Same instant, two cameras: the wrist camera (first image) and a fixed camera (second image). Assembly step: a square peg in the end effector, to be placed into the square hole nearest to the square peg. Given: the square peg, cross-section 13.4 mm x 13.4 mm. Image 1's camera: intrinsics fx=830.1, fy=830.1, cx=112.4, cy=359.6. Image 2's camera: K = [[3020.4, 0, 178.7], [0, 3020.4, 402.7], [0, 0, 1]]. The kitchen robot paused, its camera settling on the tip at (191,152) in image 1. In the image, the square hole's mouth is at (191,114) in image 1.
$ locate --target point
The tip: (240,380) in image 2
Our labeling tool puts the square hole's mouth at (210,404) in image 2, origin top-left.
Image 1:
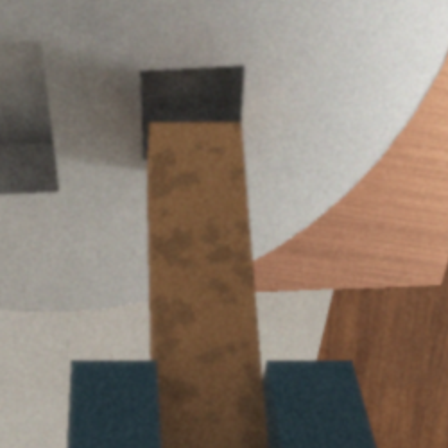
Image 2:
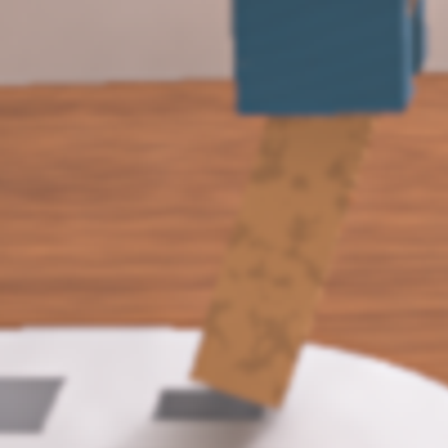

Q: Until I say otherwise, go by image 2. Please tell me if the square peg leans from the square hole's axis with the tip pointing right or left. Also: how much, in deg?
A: left, 18°
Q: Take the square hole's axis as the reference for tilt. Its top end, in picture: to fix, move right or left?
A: left
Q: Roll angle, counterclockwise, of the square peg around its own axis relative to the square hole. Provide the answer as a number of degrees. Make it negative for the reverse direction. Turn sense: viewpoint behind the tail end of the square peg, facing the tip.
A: -3
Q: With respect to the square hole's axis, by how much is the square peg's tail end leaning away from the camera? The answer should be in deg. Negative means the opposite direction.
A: -3
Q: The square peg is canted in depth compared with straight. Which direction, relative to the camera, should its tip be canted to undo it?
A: Toward the camera
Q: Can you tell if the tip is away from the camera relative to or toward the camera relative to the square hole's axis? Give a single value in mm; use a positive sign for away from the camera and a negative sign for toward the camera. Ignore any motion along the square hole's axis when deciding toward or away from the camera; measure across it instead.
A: -0.5
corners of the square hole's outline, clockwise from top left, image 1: (140,70), (245,65), (239,155), (142,160)
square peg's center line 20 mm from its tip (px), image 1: (197,264)
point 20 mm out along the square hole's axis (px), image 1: (201,193)
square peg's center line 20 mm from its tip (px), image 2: (283,245)
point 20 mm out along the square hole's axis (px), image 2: (205,263)
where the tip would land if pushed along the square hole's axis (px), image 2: (241,404)
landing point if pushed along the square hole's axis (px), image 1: (190,139)
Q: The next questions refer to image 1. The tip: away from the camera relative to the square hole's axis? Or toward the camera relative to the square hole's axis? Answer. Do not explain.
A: away
